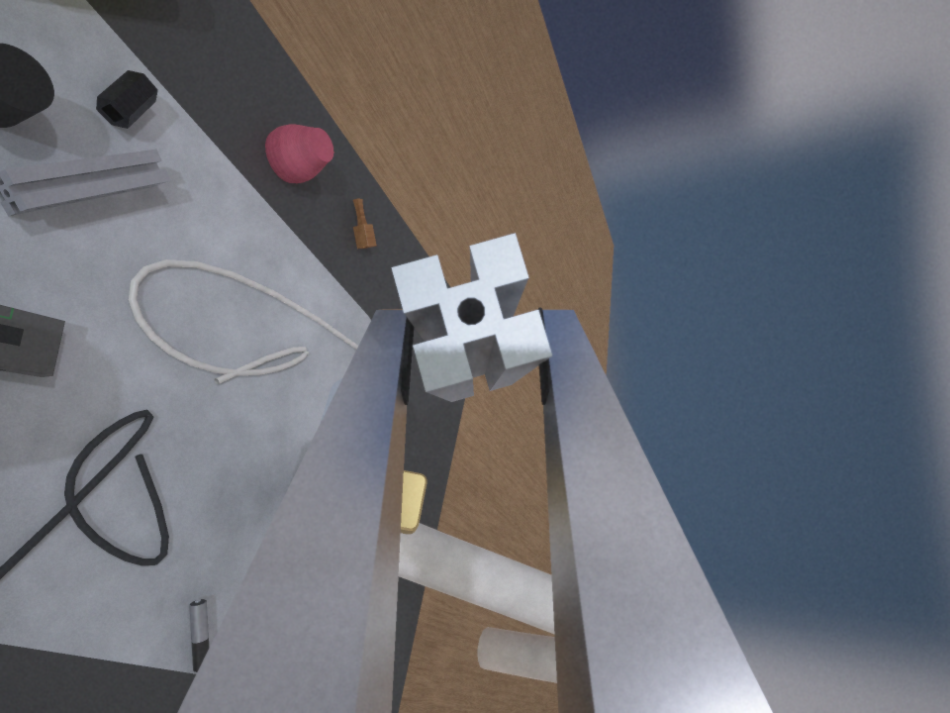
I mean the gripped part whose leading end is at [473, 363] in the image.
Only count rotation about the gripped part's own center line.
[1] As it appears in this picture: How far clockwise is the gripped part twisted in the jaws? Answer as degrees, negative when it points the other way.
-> -16.0

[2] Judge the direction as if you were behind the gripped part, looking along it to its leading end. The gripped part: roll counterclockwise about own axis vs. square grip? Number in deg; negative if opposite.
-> 16.0

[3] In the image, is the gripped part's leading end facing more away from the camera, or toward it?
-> Away

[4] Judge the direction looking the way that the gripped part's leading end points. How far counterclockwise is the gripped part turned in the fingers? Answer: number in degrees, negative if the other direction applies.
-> 16.0

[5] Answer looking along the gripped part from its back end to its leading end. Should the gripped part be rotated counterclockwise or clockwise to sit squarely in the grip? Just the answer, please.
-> Clockwise
